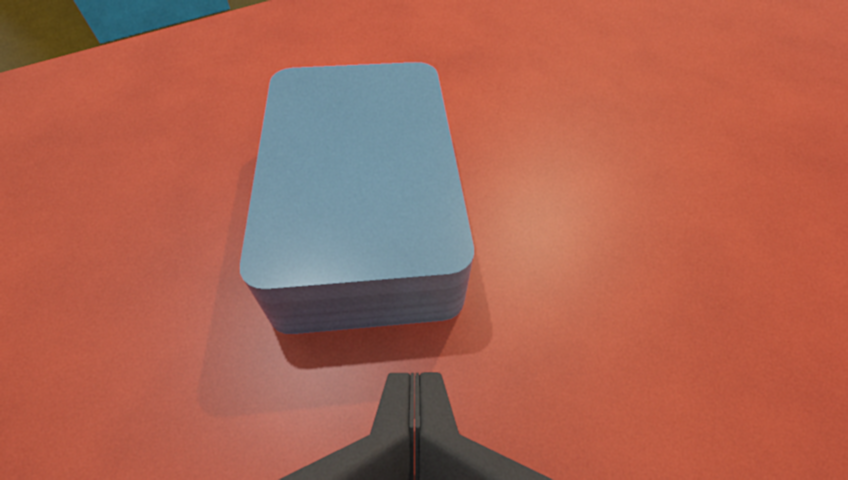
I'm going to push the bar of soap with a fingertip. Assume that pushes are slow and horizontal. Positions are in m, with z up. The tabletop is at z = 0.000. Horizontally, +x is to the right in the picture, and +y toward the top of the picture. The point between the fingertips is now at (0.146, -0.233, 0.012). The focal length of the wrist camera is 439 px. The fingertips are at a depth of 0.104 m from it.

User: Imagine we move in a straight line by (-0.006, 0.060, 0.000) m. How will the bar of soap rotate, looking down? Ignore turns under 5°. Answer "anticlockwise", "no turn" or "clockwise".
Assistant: anticlockwise

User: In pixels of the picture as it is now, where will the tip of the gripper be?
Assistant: (398, 220)

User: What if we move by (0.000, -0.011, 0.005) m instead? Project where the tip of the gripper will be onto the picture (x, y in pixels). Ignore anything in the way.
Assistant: (414, 465)
